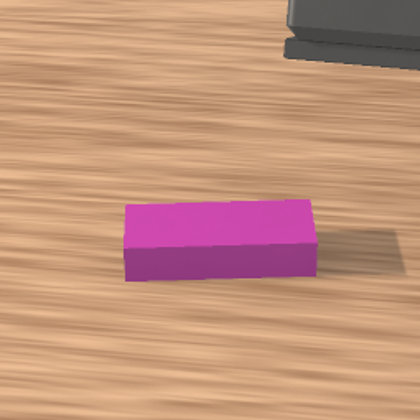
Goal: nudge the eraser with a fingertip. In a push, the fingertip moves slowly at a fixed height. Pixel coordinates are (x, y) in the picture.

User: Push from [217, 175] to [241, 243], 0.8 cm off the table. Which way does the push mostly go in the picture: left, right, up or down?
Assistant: down

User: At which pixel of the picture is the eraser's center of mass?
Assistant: [219, 239]

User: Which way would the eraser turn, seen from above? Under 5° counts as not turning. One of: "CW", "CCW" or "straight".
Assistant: CW
